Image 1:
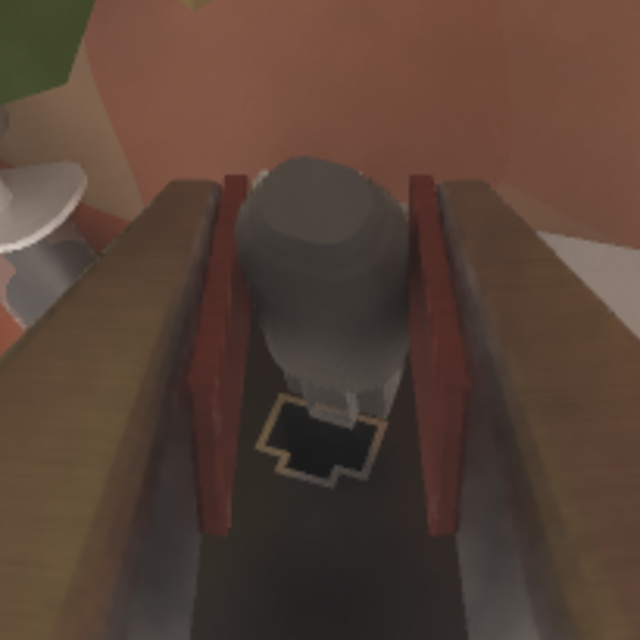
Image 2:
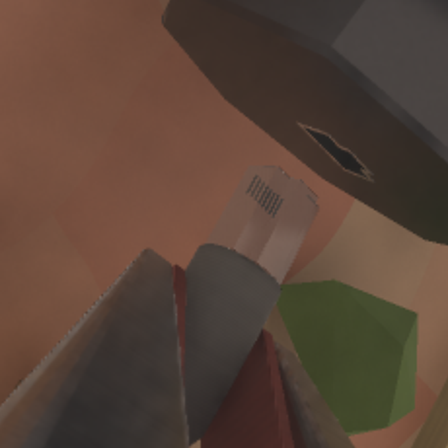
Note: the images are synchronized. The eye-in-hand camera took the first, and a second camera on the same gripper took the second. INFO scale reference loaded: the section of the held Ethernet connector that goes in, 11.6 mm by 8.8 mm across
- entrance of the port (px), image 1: (321, 436)
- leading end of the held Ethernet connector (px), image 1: (346, 380)
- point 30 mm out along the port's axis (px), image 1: (320, 281)
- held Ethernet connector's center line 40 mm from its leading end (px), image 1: (320, 233)
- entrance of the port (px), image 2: (336, 152)
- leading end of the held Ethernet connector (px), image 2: (285, 185)
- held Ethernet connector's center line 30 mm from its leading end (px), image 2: (194, 353)
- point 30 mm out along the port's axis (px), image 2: (221, 304)
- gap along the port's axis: 9.0 mm
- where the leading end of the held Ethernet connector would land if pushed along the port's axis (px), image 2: (318, 141)
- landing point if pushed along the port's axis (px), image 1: (346, 421)

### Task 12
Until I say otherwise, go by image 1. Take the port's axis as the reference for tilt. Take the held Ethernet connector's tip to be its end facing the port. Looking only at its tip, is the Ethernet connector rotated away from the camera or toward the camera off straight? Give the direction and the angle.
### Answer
Away from the camera, 16°

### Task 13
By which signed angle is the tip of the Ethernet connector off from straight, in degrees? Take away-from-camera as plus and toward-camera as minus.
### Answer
+16°

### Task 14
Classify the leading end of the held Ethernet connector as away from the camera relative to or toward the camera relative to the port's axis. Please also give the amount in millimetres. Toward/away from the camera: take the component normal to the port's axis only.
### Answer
away, 2.1 mm

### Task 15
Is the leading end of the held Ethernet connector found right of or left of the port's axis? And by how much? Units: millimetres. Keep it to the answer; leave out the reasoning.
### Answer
right, 2.9 mm

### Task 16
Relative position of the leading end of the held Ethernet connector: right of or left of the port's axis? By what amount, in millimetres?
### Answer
right, 2.9 mm

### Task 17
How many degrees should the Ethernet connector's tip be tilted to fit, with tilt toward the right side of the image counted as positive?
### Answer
-4°
